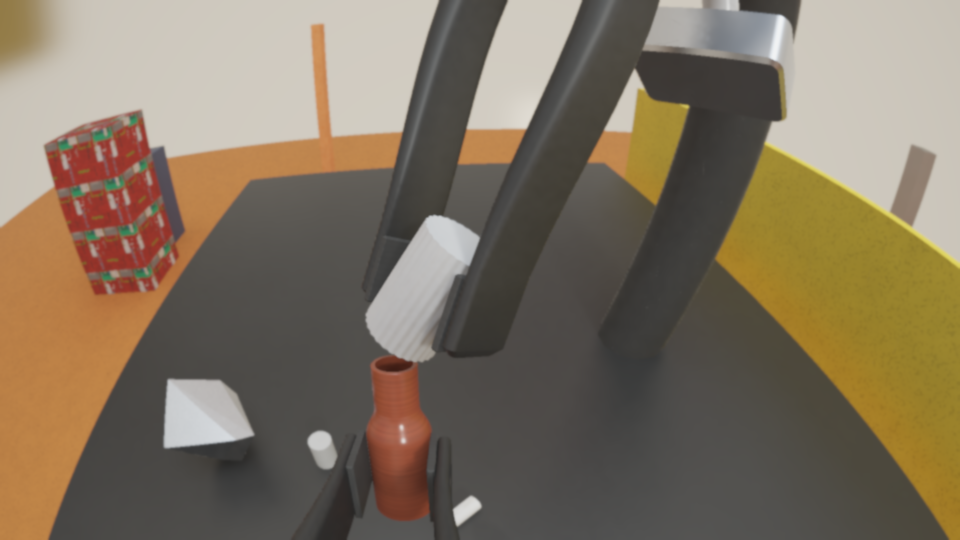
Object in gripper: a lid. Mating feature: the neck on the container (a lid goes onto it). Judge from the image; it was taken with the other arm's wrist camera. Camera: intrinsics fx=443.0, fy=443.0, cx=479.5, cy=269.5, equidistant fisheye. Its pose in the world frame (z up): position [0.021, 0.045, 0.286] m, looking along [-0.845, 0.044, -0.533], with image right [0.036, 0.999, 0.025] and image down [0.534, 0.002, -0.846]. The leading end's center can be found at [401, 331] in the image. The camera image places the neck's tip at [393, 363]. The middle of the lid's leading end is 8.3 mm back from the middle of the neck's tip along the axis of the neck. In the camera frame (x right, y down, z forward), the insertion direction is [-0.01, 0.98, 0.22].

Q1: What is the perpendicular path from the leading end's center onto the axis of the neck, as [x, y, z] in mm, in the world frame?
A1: [-0.3, -2.2, -0.1]

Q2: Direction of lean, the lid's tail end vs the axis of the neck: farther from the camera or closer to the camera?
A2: closer

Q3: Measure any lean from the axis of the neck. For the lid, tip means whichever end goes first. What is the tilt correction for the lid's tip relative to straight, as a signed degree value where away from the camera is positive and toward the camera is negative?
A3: -20°

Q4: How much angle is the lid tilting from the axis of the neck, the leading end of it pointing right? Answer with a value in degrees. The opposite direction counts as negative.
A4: -30

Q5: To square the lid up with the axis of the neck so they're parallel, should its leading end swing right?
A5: yes

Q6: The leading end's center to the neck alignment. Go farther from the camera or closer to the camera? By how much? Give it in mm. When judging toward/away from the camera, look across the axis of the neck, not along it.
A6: 0.7 mm farther

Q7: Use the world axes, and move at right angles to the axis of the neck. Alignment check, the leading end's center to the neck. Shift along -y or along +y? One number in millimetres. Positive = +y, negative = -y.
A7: -2.2

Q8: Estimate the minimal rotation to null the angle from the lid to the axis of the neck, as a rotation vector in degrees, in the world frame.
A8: [31, -13, 11]
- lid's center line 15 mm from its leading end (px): [435, 283]
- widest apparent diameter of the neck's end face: 47 px
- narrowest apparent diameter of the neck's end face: 20 px
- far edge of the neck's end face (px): [393, 354]
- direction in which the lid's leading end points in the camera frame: [-0.56, 0.74, 0.37]
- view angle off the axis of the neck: 65°
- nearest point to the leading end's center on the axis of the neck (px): [392, 330]
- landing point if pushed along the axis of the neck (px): [403, 364]
